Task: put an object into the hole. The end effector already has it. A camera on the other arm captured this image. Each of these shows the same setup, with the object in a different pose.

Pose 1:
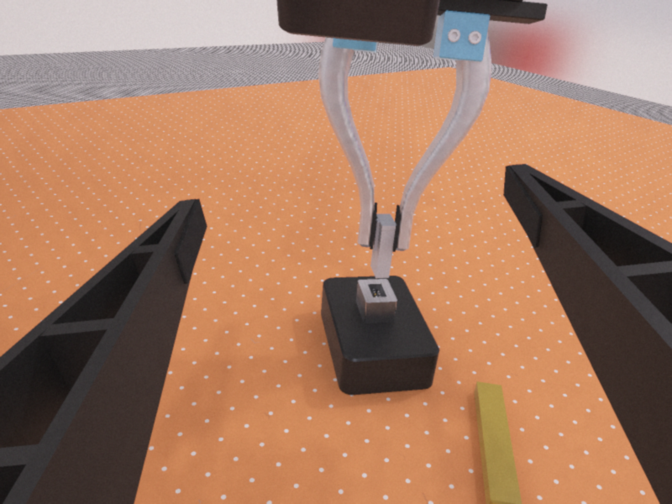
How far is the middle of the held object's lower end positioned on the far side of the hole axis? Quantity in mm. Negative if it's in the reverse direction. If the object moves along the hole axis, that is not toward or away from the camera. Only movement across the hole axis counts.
0.0
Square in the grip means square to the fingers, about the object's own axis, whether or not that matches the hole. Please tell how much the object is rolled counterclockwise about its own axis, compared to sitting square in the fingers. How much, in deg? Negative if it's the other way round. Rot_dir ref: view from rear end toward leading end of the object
16
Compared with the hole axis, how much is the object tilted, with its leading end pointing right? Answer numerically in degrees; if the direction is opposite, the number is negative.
0
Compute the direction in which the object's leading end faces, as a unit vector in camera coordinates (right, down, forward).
[-0.08, 0.87, 0.49]

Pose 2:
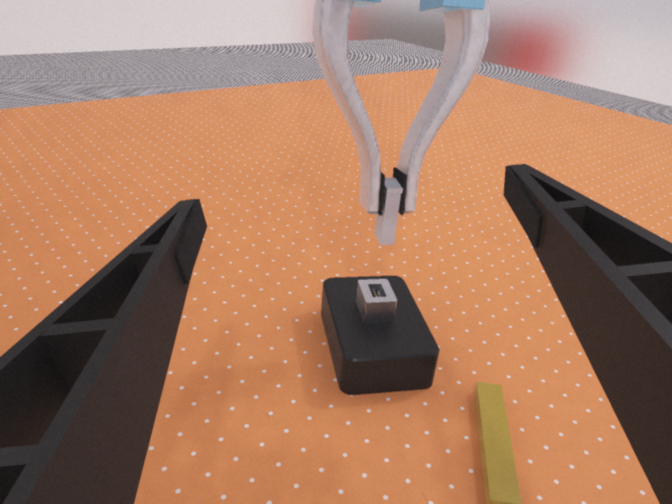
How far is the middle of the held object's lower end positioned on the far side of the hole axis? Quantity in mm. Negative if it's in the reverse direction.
0.2
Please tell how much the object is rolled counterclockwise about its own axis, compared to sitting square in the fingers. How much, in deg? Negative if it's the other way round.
0
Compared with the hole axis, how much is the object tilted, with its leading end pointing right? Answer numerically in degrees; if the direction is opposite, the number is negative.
0
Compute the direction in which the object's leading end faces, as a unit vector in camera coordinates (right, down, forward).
[-0.08, 0.87, 0.49]

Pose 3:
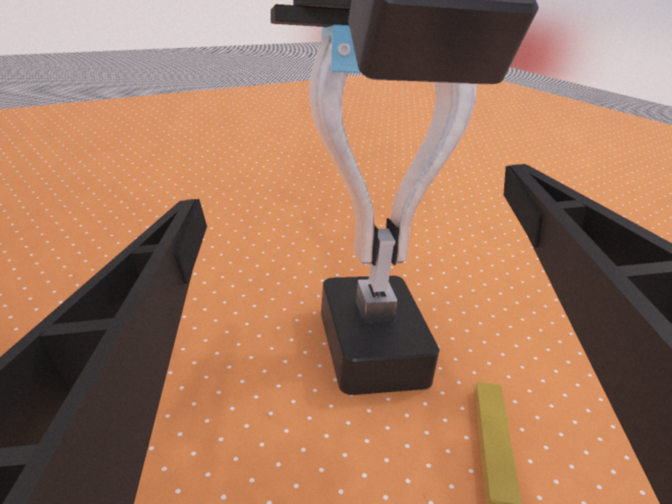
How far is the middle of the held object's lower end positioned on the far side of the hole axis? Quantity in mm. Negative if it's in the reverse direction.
0.0
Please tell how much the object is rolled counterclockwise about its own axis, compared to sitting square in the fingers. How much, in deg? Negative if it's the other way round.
0
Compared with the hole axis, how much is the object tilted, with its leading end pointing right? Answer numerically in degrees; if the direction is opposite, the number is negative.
0
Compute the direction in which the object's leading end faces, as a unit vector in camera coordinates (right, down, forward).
[-0.08, 0.87, 0.49]

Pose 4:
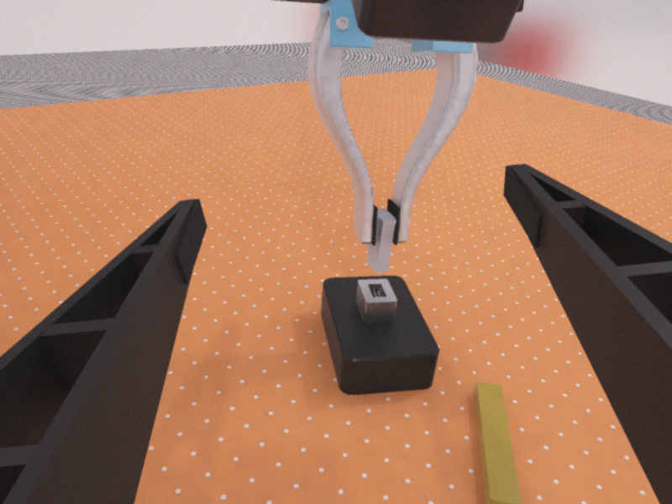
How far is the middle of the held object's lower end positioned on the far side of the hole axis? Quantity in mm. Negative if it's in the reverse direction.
3.2
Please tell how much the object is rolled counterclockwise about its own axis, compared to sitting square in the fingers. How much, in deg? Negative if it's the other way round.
13
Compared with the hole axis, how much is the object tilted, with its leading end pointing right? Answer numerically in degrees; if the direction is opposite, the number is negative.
-1
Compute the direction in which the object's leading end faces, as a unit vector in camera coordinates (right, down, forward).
[-0.09, 0.86, 0.50]

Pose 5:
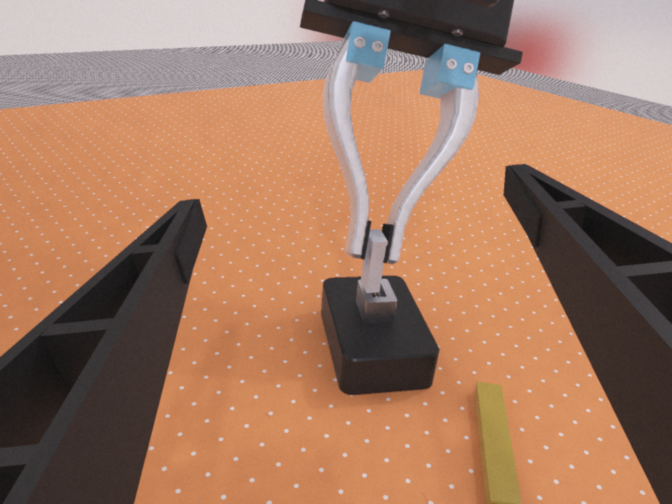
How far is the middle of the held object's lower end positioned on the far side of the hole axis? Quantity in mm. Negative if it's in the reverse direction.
-1.6
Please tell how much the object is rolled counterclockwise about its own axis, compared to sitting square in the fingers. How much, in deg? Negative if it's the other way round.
9
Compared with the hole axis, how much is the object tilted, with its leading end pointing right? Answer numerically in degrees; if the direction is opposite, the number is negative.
-1
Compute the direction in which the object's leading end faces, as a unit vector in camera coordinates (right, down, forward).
[-0.09, 0.87, 0.48]

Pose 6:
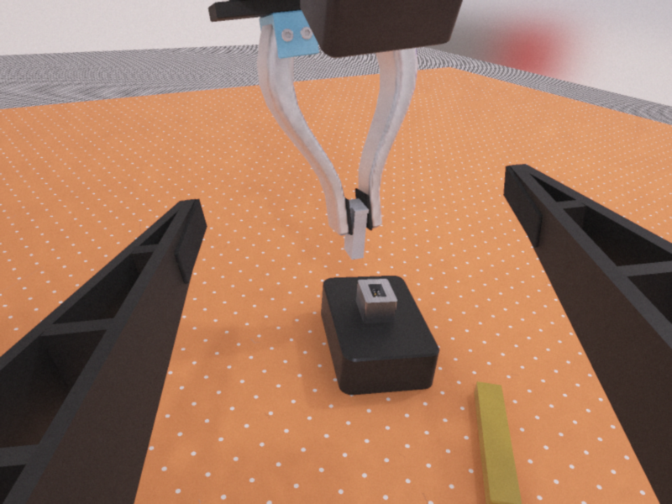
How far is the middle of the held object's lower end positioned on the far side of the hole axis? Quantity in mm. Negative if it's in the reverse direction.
18.9
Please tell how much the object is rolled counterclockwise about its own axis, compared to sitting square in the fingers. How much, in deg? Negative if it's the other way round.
0
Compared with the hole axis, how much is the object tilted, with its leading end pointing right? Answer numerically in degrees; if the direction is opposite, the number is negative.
1
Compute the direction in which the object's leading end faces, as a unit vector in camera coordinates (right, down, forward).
[-0.05, 0.85, 0.53]

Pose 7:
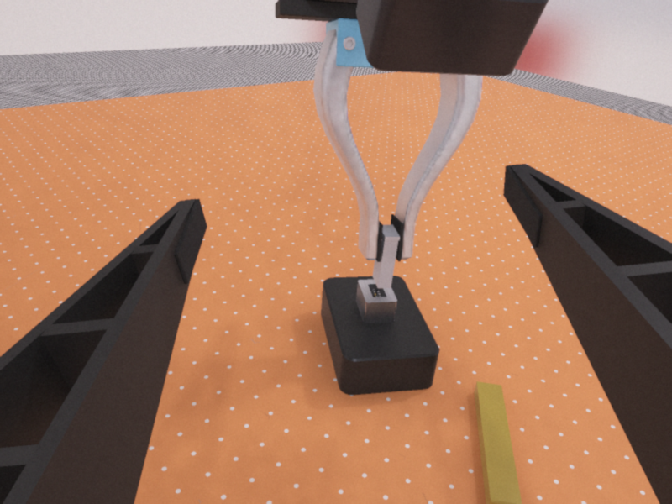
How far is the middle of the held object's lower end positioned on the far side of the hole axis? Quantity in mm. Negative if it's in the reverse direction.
-0.2
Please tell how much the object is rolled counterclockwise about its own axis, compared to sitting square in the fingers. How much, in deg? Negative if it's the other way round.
0
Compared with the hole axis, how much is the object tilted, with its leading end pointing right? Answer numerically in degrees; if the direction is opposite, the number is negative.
-1
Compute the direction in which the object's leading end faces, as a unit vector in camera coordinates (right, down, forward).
[-0.09, 0.88, 0.48]

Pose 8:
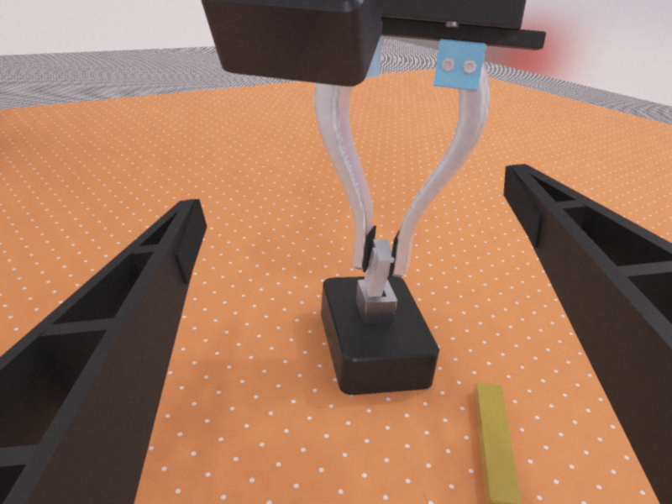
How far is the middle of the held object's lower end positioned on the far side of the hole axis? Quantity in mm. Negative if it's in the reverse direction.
-1.3
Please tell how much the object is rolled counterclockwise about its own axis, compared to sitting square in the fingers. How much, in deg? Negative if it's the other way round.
25
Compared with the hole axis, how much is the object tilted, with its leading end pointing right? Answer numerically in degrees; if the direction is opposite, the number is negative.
-6
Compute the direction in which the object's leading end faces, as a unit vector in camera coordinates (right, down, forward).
[-0.14, 0.67, 0.73]
